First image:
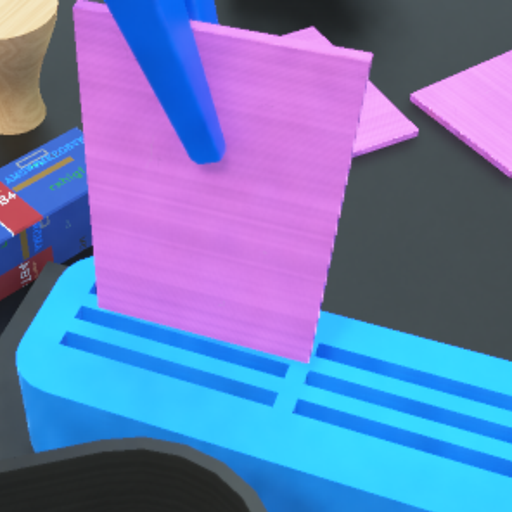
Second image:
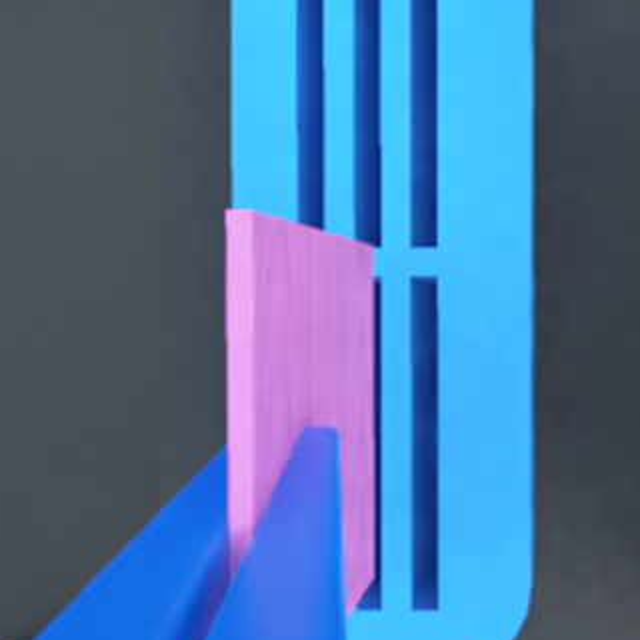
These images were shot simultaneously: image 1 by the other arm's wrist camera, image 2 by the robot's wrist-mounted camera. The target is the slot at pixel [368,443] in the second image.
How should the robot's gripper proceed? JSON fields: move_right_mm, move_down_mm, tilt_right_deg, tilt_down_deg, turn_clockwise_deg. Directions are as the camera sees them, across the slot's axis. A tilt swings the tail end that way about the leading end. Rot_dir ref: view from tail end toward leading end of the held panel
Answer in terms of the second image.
{"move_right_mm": -0.6, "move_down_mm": 5.3, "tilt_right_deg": 0, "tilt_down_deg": -1, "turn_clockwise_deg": 0}
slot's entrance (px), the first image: (179, 340)
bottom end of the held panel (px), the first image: (201, 331)
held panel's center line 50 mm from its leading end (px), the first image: (212, 134)
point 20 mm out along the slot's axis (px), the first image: (182, 276)
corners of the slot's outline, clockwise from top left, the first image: (81, 305), (289, 364), (284, 378), (74, 317)
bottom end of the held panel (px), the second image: (365, 412)
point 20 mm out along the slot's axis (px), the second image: (344, 458)
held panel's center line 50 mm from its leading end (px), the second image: (289, 456)
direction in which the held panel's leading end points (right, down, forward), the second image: [0.00, -0.03, 1.00]
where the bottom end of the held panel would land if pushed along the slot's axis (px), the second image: (371, 409)
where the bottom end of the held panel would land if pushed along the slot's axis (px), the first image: (200, 348)
